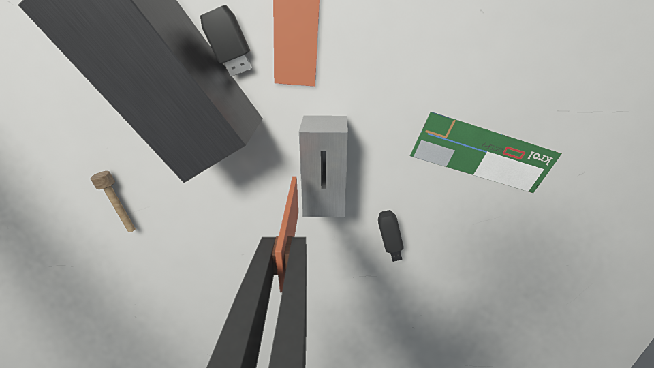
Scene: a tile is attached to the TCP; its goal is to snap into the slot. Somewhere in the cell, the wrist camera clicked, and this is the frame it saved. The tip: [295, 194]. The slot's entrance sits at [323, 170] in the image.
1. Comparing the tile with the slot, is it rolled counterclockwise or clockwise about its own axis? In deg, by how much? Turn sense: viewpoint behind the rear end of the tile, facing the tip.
0°
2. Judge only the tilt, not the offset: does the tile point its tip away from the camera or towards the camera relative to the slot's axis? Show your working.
If it were straight, the tile would be seen about 32° from end-on
It's seen about 34° from end-on
Its rear end leans 34 - 32 = 2° away from the camera, so its tip points towards the camera
=> Towards
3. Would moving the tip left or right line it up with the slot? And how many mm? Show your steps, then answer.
Tip at [295, 194], slot at [323, 170]
Gap along the axis ≈ 13.7 mm
Pushed straight in, it lands at [298, 183]
Its miss has a component of 23.1 px left
Scale that way ≈ 1.57 px/mm
Offset = 23.1 / 1.57 = 14.7 mm
=> 14.7 mm right
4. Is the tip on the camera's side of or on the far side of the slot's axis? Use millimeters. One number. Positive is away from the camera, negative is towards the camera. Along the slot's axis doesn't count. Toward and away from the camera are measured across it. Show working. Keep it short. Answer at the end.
Tip at [295, 194], slot at [323, 170]
Gap along the axis ≈ 13.7 mm
Pushed straight in, it lands at [298, 183]
Its miss has a component of 17.1 px away from the camera
Scale that way ≈ 1.38 px/mm
Offset = 17.1 / 1.38 = 12.4 mm
=> 12.4
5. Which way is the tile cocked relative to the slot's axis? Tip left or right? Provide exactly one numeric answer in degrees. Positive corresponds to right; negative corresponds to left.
-1
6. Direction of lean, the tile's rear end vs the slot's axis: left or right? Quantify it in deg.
1° right
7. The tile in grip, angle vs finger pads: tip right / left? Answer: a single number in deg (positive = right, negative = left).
2
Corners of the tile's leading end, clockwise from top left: [292, 175], [296, 176], [298, 211], [294, 211]
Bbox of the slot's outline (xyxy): [320, 150, 326, 188]
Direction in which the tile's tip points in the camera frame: [0.03, -0.53, 0.85]
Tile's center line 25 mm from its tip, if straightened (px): [290, 218]
